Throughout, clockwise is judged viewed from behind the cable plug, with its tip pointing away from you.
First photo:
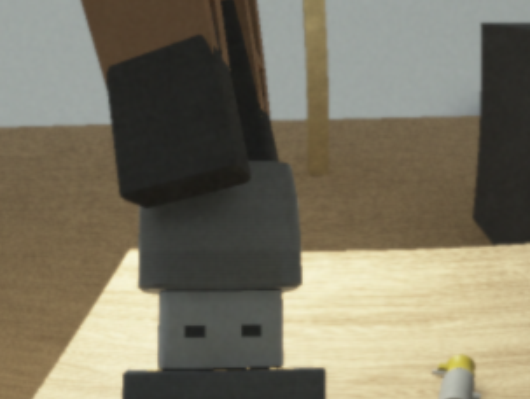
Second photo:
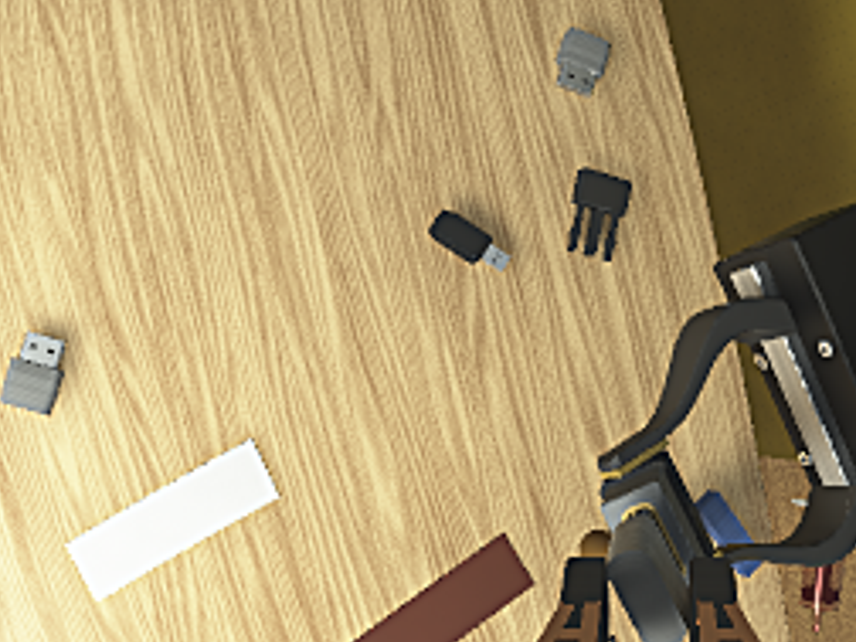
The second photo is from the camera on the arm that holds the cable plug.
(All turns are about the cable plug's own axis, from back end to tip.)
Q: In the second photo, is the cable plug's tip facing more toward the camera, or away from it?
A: away
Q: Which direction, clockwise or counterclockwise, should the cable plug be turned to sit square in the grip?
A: clockwise
